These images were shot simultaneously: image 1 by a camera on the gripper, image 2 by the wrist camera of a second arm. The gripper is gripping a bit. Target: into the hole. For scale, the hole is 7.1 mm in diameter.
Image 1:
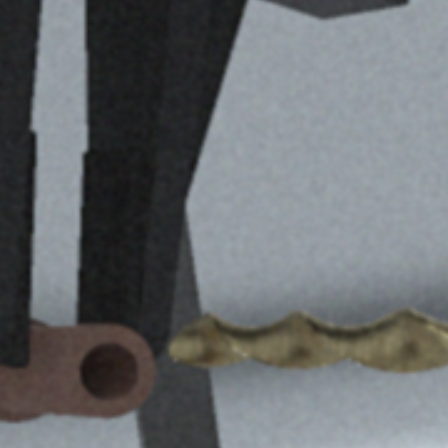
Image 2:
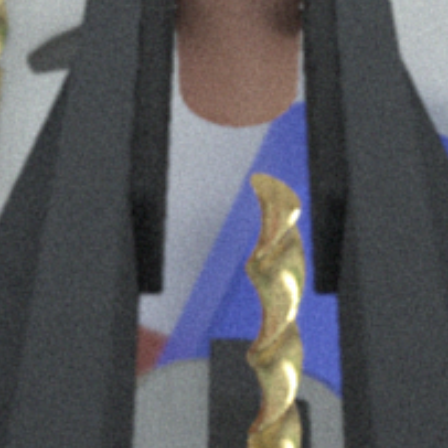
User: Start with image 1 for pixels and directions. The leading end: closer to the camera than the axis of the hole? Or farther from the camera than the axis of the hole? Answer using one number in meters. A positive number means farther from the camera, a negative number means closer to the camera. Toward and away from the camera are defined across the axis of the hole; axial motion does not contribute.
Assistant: 0.004

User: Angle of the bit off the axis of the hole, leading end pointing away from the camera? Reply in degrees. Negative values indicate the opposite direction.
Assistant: -1

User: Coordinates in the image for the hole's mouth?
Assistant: [109, 371]

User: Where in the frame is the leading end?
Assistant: [188, 339]

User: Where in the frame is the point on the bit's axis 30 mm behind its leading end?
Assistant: [361, 340]

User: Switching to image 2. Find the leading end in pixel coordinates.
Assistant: [275, 192]

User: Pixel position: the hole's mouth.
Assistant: [238, 84]

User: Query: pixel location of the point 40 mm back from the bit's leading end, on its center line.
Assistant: [274, 414]

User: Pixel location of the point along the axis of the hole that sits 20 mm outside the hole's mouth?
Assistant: [238, 221]

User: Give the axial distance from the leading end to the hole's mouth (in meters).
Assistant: 0.011 m

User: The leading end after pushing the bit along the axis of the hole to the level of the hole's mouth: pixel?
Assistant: [277, 113]

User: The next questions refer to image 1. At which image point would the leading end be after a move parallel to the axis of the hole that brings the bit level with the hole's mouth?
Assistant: [139, 339]

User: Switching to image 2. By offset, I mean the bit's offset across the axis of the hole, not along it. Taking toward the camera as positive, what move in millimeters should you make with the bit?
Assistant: -4 mm
